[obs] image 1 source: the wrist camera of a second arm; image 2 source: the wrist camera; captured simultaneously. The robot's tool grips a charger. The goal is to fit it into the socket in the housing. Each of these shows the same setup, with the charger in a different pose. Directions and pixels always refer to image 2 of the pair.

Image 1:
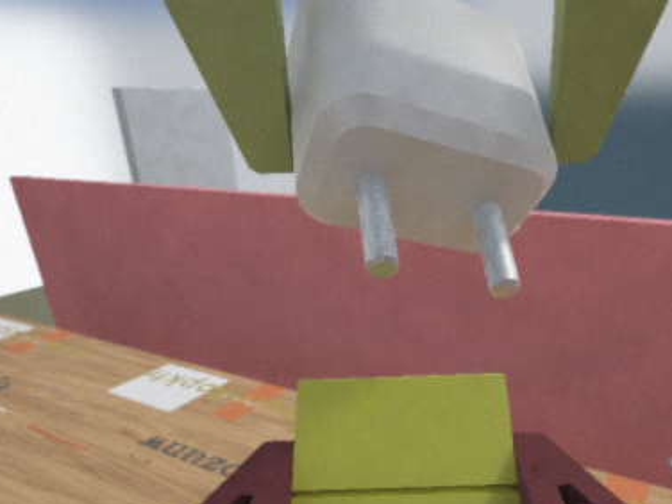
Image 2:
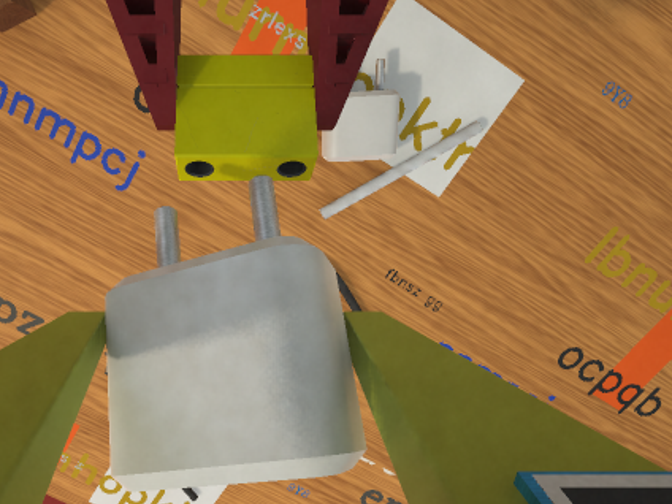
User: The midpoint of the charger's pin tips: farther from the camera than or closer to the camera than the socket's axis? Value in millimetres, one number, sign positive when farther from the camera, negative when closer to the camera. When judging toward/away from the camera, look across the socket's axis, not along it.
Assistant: -9.9
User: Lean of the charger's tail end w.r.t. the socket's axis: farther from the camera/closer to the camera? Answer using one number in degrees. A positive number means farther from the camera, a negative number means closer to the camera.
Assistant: 0
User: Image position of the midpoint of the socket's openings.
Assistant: (245, 169)

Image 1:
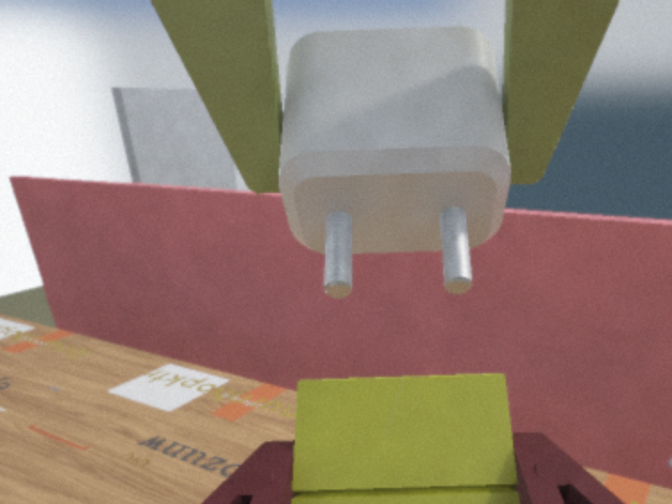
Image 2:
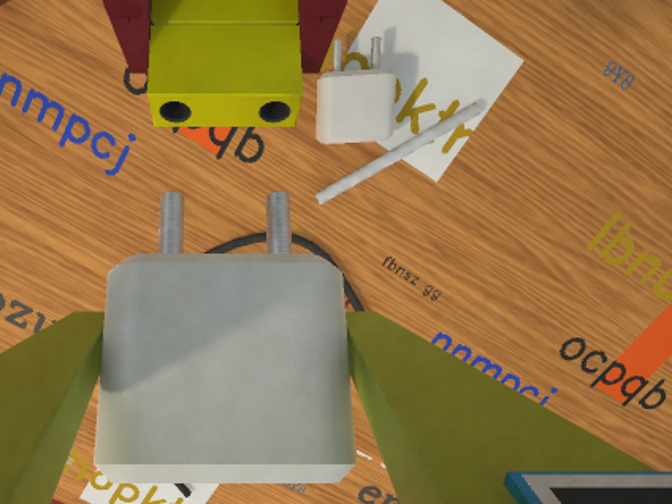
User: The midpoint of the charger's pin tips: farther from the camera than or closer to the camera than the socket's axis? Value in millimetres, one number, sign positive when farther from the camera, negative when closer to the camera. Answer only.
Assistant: 0.0
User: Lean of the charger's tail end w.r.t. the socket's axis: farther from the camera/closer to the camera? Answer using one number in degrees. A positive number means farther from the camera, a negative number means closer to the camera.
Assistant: 0
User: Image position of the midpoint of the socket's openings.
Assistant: (225, 112)

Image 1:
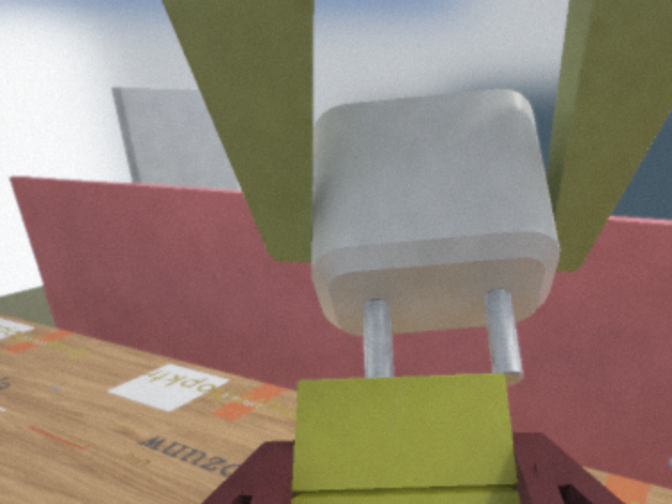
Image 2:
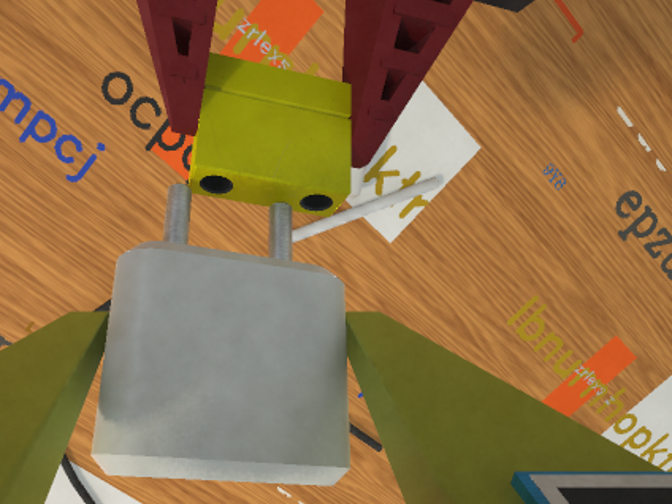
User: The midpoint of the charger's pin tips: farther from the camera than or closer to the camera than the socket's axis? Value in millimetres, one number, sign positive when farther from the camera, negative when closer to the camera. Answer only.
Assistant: -0.1
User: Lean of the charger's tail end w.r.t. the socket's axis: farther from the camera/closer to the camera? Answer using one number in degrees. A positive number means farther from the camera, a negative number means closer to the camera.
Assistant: -1
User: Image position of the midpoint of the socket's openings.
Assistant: (267, 194)

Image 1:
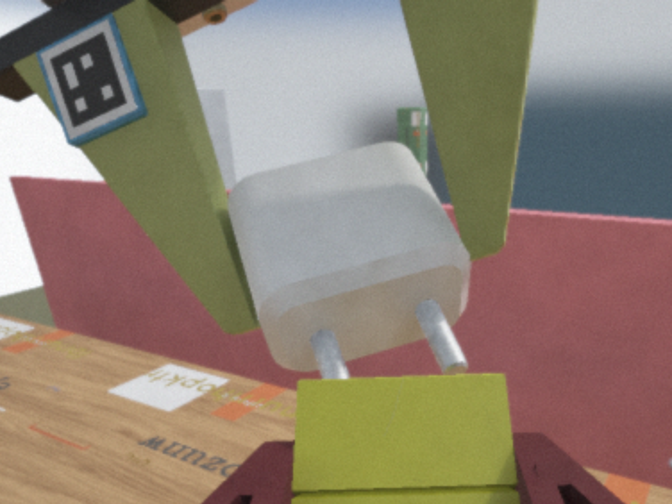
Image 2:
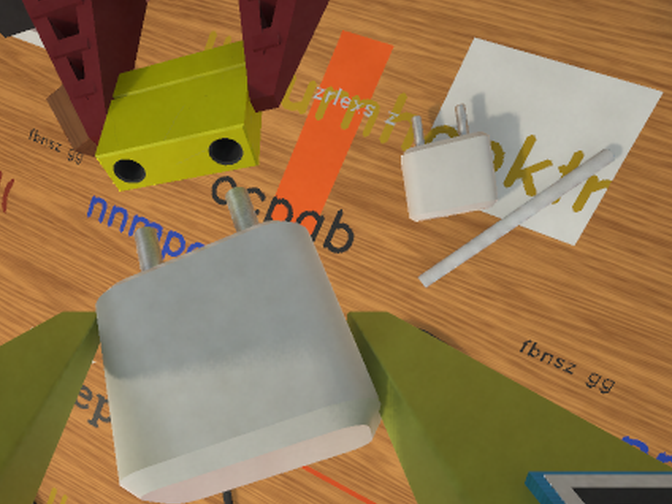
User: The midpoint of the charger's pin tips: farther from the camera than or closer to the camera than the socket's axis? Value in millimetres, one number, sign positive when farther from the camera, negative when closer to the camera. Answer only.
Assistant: +7.5
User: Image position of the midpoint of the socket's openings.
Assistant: (176, 162)
